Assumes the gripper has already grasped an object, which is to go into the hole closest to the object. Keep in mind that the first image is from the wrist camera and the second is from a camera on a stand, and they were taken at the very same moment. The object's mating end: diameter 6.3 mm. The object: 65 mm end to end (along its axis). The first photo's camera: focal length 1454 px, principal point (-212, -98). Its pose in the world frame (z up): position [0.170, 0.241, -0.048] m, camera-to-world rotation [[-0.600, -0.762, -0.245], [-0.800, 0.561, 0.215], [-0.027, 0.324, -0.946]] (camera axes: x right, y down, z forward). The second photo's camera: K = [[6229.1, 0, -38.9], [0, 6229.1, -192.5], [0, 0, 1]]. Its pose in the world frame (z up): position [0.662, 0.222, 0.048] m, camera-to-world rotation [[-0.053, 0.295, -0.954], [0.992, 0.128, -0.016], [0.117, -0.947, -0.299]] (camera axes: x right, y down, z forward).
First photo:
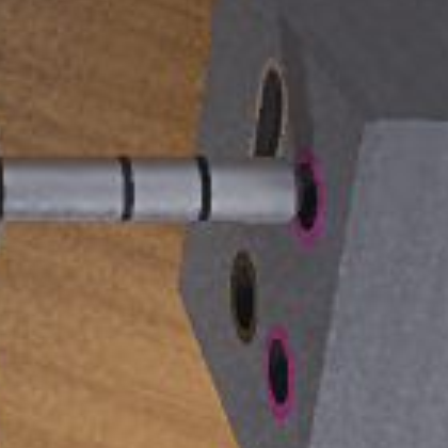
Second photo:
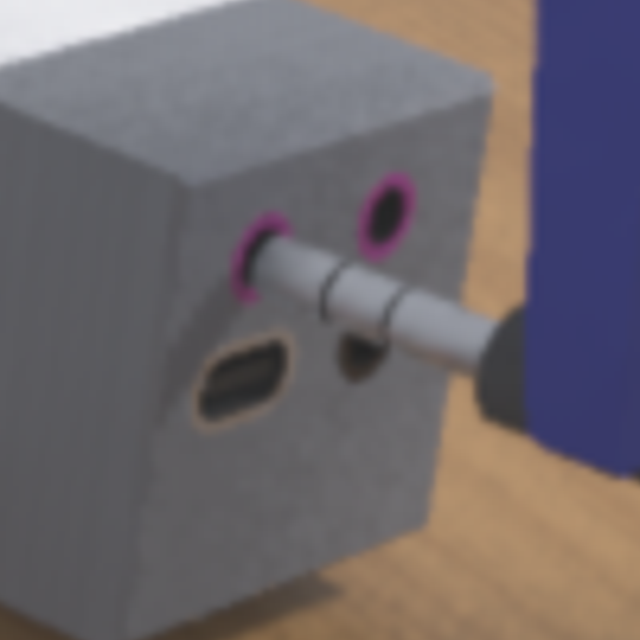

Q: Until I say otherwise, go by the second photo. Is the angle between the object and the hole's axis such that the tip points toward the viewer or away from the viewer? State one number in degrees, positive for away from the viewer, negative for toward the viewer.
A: -2

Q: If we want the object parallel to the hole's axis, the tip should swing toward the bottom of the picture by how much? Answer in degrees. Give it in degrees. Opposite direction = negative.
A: -1
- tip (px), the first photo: (295, 189)
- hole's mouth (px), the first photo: (306, 196)
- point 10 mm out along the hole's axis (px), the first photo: (205, 193)
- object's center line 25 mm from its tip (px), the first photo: (41, 187)
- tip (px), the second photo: (265, 263)
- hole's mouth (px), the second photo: (260, 257)
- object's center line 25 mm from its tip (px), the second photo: (470, 345)
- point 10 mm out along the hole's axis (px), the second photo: (339, 290)
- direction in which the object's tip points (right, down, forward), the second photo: [-0.77, -0.28, 0.58]
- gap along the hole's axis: 1.2 mm
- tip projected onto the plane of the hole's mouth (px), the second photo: (255, 259)
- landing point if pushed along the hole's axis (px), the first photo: (307, 189)

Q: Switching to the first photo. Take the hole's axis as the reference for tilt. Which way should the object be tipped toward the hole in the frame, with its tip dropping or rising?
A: dropping
